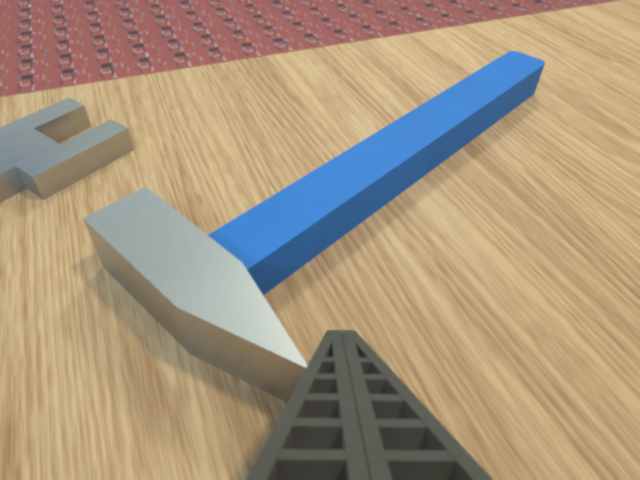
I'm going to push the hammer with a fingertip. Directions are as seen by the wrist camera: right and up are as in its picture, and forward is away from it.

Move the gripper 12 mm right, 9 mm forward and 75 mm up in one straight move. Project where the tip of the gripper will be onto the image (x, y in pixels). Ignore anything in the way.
[376, 108]

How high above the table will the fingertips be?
60 mm

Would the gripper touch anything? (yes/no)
no

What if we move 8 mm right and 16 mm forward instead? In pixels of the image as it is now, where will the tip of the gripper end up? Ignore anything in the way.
[362, 331]
